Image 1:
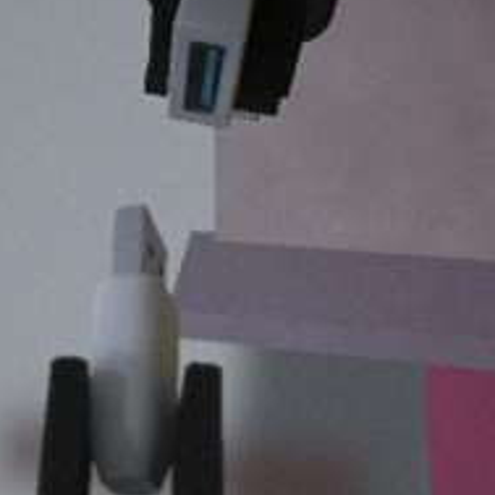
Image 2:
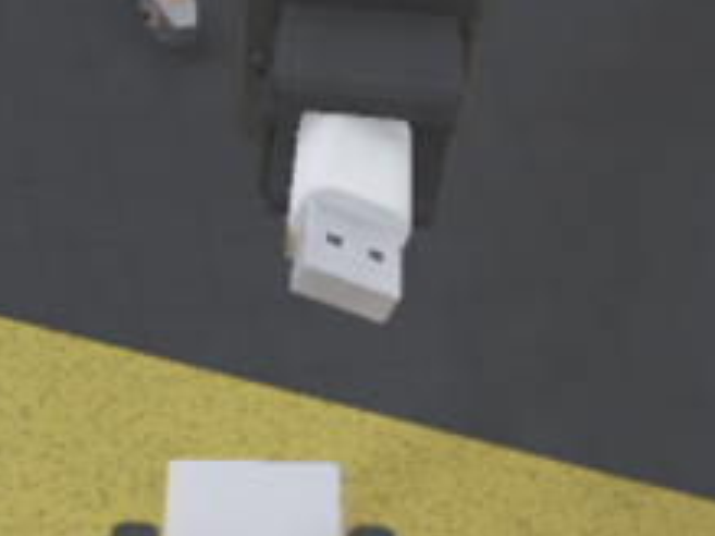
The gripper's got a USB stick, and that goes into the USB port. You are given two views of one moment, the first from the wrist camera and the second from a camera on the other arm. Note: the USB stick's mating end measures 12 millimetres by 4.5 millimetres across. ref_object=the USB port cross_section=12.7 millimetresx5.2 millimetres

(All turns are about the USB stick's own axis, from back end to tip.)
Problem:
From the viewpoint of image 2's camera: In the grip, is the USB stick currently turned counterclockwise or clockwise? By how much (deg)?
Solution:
Clockwise, 18 degrees
